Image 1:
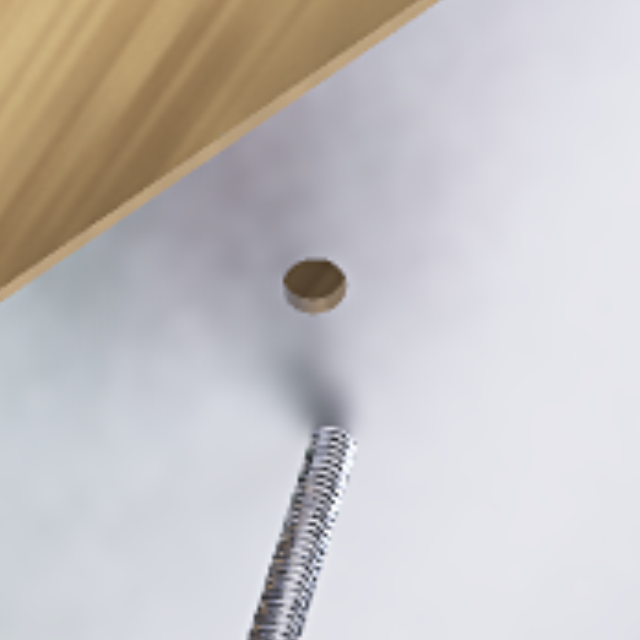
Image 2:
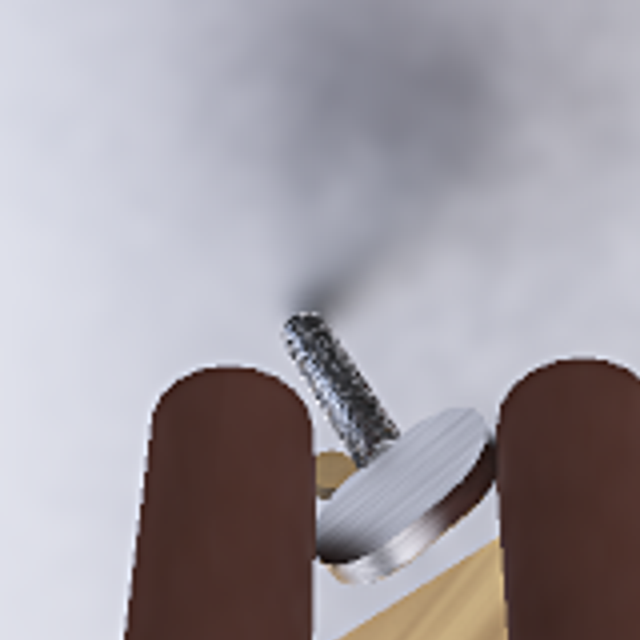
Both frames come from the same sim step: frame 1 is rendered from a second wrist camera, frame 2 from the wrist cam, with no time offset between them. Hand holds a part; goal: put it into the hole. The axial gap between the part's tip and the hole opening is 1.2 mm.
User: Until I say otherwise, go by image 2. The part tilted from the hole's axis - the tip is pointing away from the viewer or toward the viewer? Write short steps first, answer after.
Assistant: Tip at (305, 333)
30 mm back along its center line: (402, 487)
If it were straight, that would be at (293, 533)
The difference has a component of 42.2 px toward the viewer
At about 12.27 px/mm, that's 42.2 / 12.27 = 3.4 mm
Its tail end leans asin(3.4 / 30) = 7° that way, so its tip points away from the viewer
Final answer: away
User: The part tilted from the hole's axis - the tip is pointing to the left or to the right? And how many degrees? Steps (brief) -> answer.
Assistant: Tip at (305, 333)
30 mm back along its center line: (402, 487)
If it were straight, that would be at (293, 533)
The difference has a component of 106.5 px to the right
At about 14.48 px/mm, that's 106.5 / 14.48 = 7.4 mm
Its tail end leans asin(7.4 / 30) = 14° that way, so its tip points to the left
Final answer: 14 degrees left
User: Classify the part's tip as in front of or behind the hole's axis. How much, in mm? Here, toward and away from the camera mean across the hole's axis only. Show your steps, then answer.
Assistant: Image 2: tip at (305, 333), hole at (332, 476)
Image 1: tip at (333, 443), hole at (314, 286)
Let g be the gap along the axis, d the offset away from image 2's camera, and s the offset to the right in image 2
s ≈ -2.8 mm
In image 2 it looks -11.5 mm out along the axis: 0.52 g + 0.86 d + 0.01 s = -11.5
In image 1 it looks 12.7 mm out along the axis: 0.55 g - 0.82 d - 0.13 s = 12.7
Solving: g = 1.3 mm, d = -14.1 mm
Final answer: 14.1 mm in front
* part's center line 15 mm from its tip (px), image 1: (293, 574)
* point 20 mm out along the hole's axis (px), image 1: (326, 446)
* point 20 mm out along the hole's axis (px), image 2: (328, 610)
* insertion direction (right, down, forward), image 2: [-0.03, -0.50, 0.86]
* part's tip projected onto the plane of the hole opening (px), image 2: (305, 326)
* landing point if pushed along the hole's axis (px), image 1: (333, 434)
